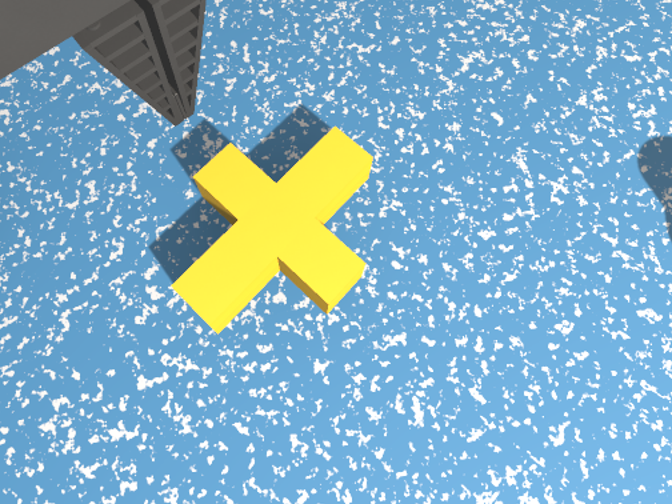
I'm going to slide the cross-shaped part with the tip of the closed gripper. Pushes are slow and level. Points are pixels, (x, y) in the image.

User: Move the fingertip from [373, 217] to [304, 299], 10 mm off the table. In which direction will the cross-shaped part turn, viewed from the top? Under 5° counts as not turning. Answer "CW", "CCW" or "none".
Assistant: CW
